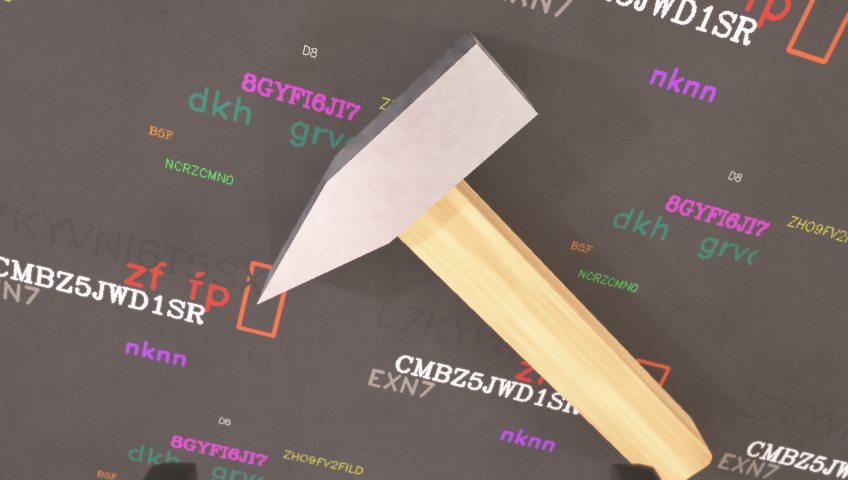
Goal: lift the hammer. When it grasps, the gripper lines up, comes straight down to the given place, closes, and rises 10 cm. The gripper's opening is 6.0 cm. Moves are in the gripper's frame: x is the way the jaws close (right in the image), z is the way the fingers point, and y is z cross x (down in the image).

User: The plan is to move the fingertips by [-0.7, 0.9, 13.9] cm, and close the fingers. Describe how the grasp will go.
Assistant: The fingers miss it, and close on air.

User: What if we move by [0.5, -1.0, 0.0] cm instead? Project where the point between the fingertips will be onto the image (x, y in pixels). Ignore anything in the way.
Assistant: [437, 419]
